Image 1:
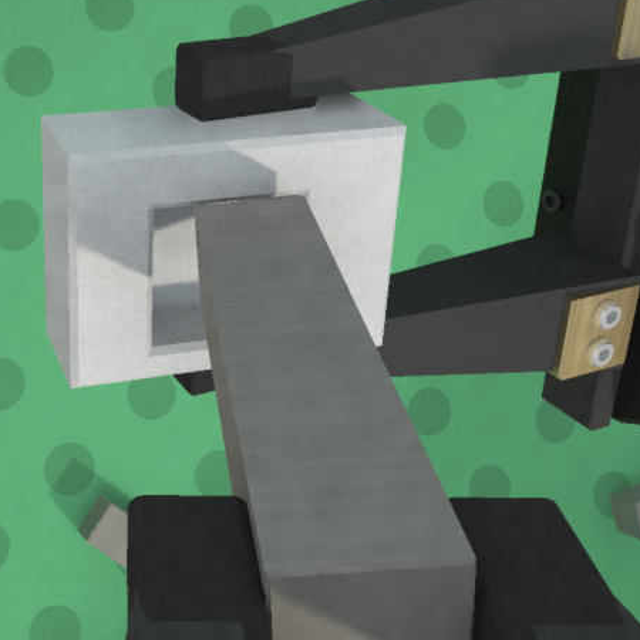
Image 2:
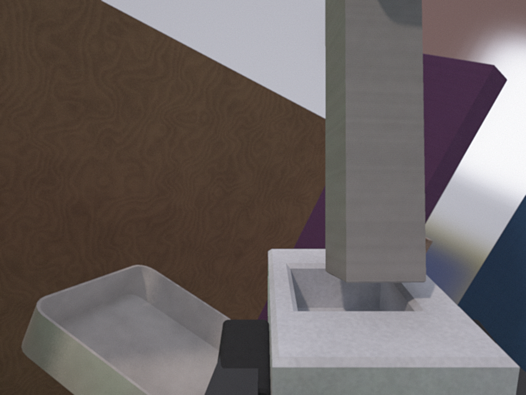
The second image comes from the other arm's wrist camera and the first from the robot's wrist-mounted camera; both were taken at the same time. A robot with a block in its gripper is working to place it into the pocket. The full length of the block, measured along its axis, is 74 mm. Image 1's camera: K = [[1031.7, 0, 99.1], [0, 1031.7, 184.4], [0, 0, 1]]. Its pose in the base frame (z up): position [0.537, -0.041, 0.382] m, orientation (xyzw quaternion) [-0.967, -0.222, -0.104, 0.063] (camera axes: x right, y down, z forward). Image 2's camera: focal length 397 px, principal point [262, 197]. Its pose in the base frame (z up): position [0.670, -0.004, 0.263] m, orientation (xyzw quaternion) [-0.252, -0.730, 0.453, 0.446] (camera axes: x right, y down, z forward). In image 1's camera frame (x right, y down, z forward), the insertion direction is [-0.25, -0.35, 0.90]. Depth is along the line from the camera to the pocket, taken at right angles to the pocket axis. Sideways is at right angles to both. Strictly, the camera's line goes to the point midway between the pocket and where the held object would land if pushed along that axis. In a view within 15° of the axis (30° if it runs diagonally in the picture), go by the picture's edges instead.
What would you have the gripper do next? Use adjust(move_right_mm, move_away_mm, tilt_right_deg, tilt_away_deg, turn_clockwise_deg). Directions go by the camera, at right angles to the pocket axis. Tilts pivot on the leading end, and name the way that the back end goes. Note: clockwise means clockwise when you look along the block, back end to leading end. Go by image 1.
adjust(-5.0, 2.2, 11, 10, 5)
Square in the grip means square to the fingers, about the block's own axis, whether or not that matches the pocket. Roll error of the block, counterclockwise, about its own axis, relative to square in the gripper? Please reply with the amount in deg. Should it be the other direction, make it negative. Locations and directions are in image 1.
+5
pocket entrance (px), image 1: [227, 274]
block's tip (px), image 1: [251, 250]
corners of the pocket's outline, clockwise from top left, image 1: [156, 211], [302, 196], [292, 332], [153, 350]
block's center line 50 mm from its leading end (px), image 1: [313, 458]
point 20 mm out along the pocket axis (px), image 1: [282, 340]
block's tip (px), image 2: [371, 277]
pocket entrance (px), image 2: [345, 283]
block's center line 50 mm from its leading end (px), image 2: [369, 43]
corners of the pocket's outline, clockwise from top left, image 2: [290, 264], [382, 264], [416, 308], [298, 308]
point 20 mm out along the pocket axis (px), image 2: [349, 193]
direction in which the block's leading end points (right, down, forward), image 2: [-0.01, 1.00, -0.05]
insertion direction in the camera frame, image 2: [0.00, 0.98, 0.21]
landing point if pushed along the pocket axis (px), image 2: [370, 288]
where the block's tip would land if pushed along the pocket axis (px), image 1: [244, 242]
